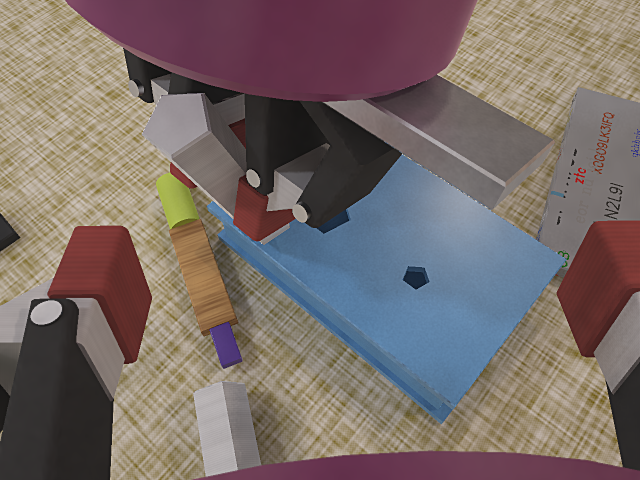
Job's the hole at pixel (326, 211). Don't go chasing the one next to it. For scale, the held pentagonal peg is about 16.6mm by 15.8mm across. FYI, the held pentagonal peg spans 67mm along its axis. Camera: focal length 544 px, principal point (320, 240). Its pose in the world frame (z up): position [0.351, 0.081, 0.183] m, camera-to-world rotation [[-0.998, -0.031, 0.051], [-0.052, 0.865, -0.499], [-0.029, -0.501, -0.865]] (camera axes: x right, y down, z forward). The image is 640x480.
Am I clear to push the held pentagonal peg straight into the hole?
Not yet. Tilt the held pentagonal peg's top 11.6° right and 11.5° to the far side, pivoting on its tip. Shift the held pentagonal peg 20.4 mm right and 5.3 mm to the far side. Then slide it straight in.
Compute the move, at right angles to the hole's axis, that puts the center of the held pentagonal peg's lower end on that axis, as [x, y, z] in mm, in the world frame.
[-19.2, -8.8, 0.0]
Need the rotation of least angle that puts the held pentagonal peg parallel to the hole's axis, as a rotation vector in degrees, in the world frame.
[13, -10, 0]
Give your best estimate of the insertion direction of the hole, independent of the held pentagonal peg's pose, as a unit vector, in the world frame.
[0.00, 0.00, -1.00]
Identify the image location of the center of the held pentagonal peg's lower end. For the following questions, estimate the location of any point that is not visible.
(267, 220)
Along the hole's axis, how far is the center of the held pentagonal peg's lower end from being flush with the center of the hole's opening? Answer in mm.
7.0 mm
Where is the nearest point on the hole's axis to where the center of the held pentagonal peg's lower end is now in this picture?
(326, 200)
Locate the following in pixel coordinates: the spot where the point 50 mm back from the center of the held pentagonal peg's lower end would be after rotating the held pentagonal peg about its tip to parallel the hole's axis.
(244, 115)
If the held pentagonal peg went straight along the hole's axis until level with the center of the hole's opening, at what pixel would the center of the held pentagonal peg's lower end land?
(269, 231)
